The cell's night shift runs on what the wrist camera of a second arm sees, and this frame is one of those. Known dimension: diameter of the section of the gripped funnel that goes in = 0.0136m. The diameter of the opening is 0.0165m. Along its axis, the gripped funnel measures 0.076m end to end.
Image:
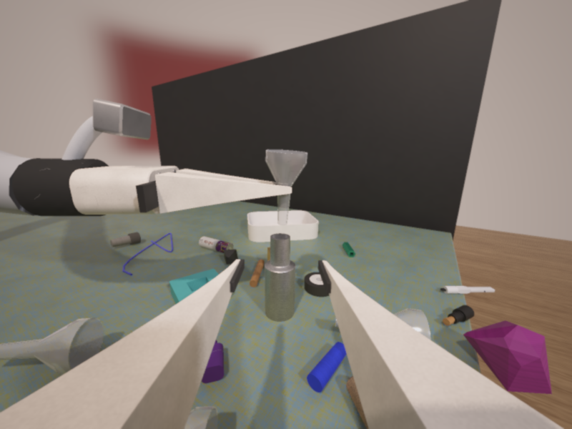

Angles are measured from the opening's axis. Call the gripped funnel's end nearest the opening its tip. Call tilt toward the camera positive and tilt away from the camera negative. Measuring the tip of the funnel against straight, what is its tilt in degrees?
-5°
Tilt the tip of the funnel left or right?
Right
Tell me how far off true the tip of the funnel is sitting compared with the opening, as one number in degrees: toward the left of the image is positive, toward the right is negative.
3°
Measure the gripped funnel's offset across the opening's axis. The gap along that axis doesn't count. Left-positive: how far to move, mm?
2 mm
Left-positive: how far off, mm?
-2 mm
